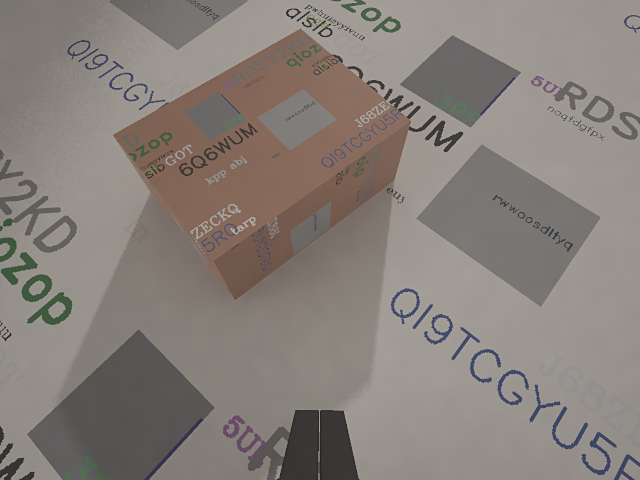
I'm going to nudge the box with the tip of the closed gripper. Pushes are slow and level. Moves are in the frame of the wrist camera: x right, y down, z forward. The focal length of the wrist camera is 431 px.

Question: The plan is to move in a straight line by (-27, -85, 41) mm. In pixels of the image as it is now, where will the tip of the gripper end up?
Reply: (239, 137)

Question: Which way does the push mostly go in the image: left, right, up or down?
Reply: up

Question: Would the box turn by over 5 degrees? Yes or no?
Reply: Yes

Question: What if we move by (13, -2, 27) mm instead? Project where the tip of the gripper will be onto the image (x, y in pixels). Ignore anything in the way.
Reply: (362, 395)
